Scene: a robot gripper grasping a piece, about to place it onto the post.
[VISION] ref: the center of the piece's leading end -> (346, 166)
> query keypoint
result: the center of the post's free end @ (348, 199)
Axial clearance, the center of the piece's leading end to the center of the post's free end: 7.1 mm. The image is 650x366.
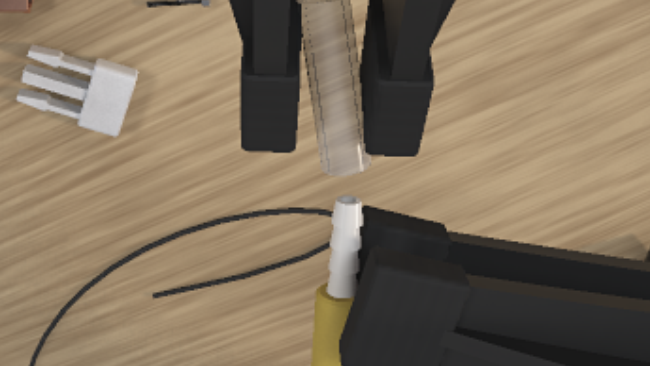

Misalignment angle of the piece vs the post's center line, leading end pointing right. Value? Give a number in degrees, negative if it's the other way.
+10
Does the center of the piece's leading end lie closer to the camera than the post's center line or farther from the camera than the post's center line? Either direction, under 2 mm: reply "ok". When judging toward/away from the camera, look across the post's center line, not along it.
closer
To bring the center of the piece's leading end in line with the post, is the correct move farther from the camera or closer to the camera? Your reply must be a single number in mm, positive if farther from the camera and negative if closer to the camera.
+2.9
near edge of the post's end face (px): (348, 204)
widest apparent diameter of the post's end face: 25 px
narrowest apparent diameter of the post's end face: 9 px
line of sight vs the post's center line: 68°
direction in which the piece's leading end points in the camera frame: [0.15, 0.93, 0.33]
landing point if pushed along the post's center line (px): (343, 206)
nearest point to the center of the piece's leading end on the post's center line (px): (351, 161)
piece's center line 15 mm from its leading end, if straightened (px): (351, 79)
